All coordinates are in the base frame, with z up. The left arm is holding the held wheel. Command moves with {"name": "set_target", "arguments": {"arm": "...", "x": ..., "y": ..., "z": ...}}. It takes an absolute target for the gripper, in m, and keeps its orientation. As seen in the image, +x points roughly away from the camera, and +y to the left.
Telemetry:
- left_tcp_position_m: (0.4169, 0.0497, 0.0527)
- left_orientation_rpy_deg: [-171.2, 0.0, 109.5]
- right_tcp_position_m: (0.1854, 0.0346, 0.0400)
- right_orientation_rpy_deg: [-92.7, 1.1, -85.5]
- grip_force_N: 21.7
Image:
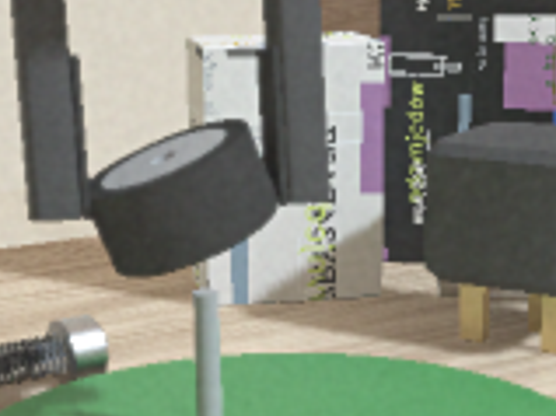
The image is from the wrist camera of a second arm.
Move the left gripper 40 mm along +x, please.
{"name": "set_target", "arguments": {"arm": "left", "x": 0.4569, "y": 0.0497, "z": 0.0527}}

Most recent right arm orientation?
[-92.7, 1.1, -85.5]
